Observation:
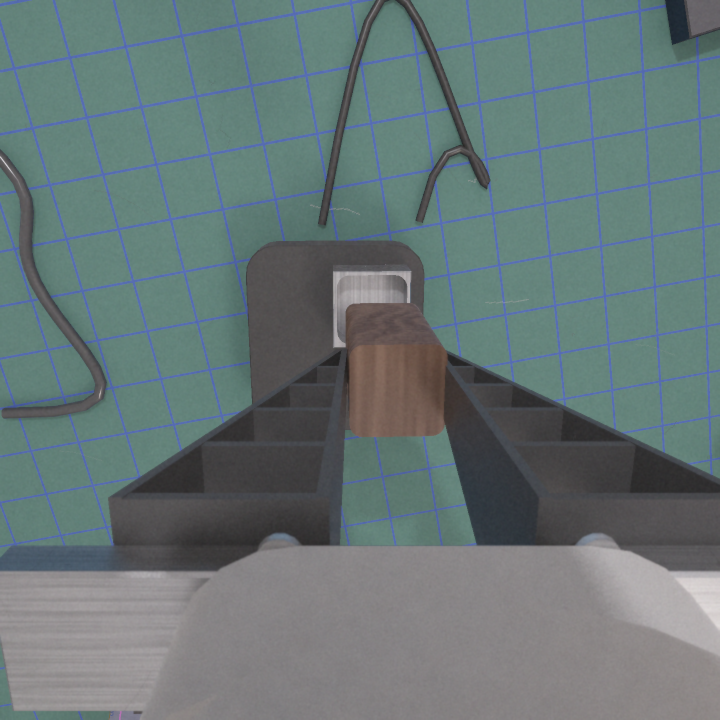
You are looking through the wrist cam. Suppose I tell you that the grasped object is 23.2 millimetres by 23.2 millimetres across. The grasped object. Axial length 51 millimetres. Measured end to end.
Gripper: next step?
It's lined up and straight, so push it straight in.
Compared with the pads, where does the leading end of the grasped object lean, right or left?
Left
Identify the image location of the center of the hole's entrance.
[372, 310]
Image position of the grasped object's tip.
[382, 339]
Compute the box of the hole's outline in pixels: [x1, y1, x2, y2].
[336, 275, 407, 344]
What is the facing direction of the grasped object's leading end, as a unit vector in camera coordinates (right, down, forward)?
[-0.04, -0.27, 0.96]
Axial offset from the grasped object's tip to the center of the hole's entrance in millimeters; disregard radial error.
Can't tell exactly from nearly end-on: about 31 to 57 mm. A side view would settle it.
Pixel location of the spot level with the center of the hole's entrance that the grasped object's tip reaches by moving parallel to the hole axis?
[374, 312]
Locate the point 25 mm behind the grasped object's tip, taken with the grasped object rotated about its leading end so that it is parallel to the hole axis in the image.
[388, 361]
